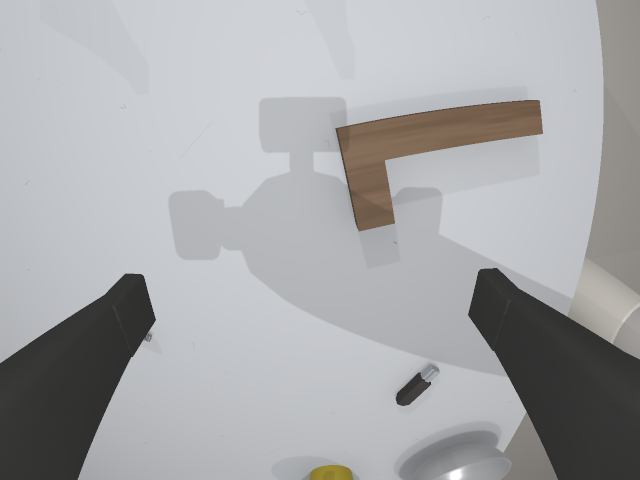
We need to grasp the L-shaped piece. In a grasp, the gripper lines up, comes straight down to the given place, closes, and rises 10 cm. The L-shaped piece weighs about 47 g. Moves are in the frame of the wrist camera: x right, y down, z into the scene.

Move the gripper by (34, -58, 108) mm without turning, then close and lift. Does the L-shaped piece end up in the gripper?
Yes.
